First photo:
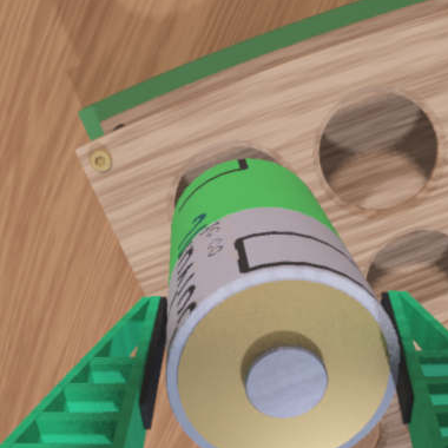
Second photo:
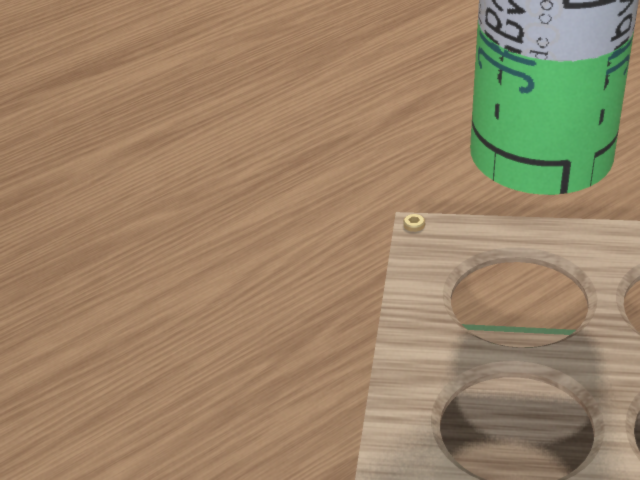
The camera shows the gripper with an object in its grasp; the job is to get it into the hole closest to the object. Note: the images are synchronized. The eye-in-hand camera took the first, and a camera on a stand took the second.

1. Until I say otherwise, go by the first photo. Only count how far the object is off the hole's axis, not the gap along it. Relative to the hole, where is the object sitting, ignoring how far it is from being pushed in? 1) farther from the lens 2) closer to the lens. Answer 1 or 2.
2
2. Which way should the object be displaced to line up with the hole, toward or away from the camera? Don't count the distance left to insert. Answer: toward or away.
away
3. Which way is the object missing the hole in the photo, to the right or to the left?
It's missing it to the right.
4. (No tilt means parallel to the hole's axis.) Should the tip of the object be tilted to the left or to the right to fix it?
The tip should be tilted to the right.
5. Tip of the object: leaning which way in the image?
Left
